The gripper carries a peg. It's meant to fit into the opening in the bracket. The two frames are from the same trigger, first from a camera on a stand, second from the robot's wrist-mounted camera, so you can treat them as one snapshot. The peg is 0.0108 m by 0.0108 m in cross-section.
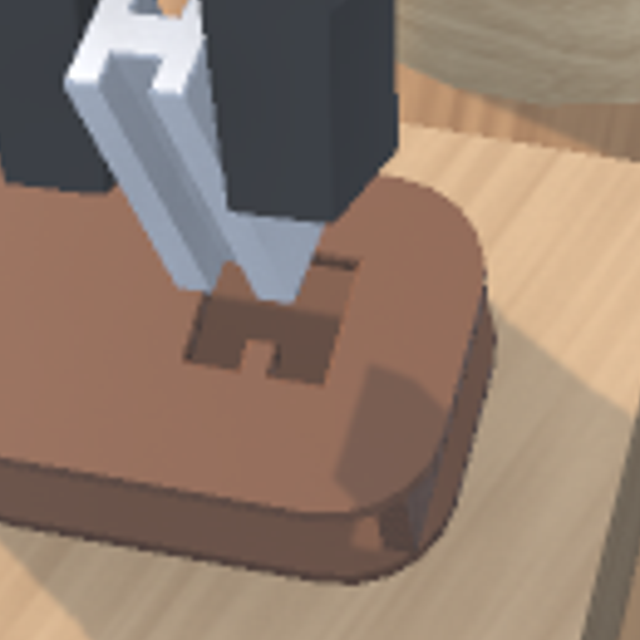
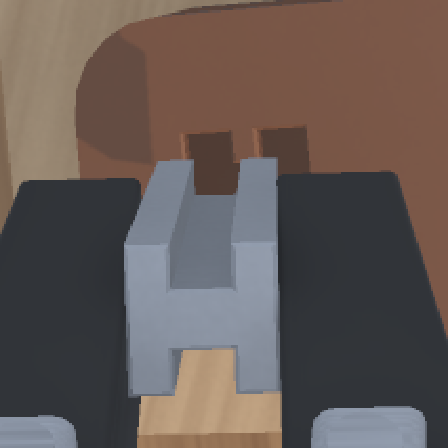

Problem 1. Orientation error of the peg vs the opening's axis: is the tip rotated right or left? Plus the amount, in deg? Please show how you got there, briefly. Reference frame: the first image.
Tip at [257, 244]
20 mm back along its center line: [184, 106]
If it were straight, that would be at [228, 122]
The difference has a component of 39.9 px left
At about 12.37 px/mm, that's 39.9 / 12.37 = 3.2 mm
Its tail end leans asin(3.2 / 20) = 9° that way, so its tip points right
Answer: right, 9°
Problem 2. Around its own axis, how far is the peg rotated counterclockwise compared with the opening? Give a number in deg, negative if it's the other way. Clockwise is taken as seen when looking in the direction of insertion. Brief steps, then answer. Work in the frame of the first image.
Across its tip, its midline runs from [200, 237] to [315, 252]
Matched to the opening, that would run from [199, 241] to [316, 248]
So it's rolled about 4° clockwise
Answer: -4
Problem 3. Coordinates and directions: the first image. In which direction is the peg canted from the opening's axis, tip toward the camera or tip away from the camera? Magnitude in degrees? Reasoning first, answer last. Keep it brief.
If it were straight, the peg would be seen about 31° from end-on
It's seen about 40° from end-on
Its tail end leans 40 - 31 = 9° away from the camera, so its tip points toward the camera
Answer: toward, 9°
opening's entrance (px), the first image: [272, 310]
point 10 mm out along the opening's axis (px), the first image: [258, 253]
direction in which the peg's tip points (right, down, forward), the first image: [0.23, 0.58, 0.78]
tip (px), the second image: [218, 217]
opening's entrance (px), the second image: [248, 192]
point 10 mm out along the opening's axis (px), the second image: [223, 213]
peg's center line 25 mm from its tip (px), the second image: [205, 299]
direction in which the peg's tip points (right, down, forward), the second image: [0.01, -0.02, 1.00]
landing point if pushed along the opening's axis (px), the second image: [247, 193]
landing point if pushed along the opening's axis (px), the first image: [273, 310]
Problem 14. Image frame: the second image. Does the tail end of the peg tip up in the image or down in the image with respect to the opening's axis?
down
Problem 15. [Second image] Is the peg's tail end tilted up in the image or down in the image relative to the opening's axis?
down
